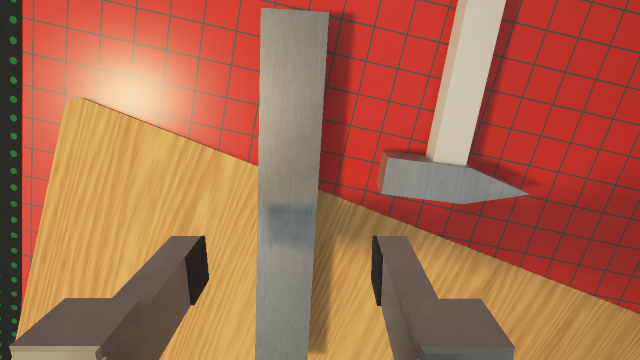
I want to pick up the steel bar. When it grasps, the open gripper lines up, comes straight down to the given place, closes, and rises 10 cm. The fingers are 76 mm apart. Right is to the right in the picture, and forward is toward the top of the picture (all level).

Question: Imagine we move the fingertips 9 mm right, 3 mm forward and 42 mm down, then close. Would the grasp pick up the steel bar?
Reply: No.
